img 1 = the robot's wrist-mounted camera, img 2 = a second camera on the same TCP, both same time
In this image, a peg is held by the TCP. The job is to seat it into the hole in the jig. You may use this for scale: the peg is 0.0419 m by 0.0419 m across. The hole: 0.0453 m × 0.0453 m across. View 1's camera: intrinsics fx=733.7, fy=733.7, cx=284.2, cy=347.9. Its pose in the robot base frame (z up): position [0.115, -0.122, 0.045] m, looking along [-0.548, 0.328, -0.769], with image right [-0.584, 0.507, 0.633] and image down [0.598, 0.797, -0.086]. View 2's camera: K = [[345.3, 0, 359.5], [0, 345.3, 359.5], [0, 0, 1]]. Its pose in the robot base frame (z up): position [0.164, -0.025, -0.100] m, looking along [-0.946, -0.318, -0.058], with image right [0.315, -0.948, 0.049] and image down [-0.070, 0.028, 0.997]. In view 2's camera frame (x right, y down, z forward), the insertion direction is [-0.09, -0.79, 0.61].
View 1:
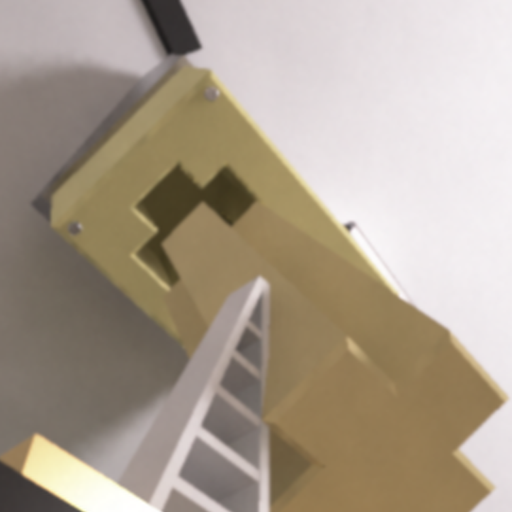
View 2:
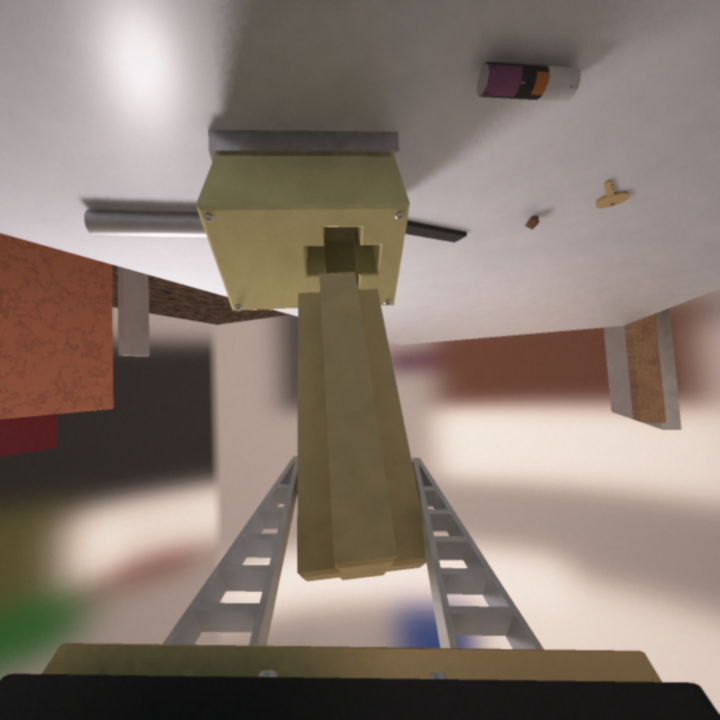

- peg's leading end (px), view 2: x=338, y=301
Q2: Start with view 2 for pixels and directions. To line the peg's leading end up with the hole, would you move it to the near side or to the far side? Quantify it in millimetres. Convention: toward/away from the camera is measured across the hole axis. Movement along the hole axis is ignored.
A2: 0.8 mm to the far side
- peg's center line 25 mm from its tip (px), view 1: x=246, y=288
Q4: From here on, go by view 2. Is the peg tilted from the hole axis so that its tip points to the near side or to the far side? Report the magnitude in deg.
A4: 1 degree to the near side
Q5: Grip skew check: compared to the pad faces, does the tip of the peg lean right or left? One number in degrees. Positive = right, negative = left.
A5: -7
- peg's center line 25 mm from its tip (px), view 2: x=341, y=336
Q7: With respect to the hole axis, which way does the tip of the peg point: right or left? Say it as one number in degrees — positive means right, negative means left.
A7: -1
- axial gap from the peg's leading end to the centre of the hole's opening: 36.8 mm
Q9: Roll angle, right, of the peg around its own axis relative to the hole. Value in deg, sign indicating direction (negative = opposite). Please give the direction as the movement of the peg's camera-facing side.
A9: -1
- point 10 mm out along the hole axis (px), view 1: x=205, y=238
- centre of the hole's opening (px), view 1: x=200, y=231
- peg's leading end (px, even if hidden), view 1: x=228, y=267
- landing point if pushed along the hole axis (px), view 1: x=207, y=241
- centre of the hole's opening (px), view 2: x=342, y=261
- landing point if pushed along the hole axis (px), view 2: x=335, y=260
